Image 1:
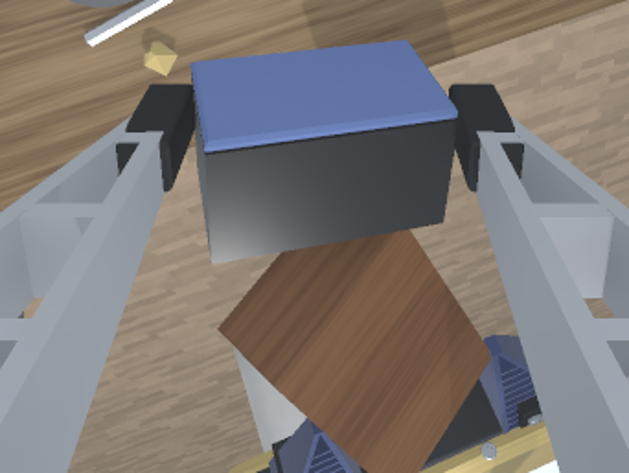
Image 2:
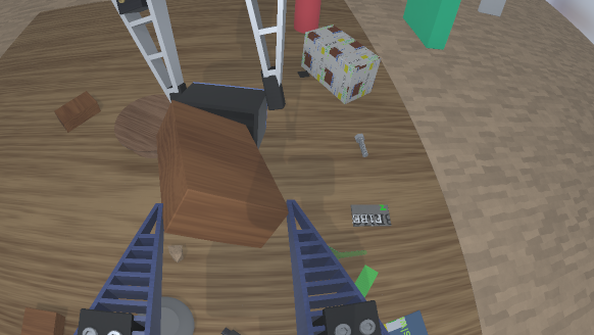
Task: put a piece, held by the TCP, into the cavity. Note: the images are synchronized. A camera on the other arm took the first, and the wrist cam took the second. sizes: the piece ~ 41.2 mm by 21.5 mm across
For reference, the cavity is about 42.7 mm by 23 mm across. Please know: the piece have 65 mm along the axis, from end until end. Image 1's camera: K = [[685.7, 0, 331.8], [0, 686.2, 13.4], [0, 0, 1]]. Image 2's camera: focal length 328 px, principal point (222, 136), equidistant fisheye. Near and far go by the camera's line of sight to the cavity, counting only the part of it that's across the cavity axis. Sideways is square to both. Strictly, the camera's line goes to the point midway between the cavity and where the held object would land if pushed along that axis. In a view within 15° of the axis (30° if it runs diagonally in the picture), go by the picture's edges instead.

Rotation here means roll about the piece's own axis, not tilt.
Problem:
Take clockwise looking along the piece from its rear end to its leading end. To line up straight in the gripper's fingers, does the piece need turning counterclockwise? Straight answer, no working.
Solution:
Yes
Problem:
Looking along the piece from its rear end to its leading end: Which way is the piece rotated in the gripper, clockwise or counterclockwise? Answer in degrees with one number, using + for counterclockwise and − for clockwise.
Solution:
-28.2
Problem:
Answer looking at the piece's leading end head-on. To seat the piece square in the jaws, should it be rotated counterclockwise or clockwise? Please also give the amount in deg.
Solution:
Clockwise, 28.2 deg
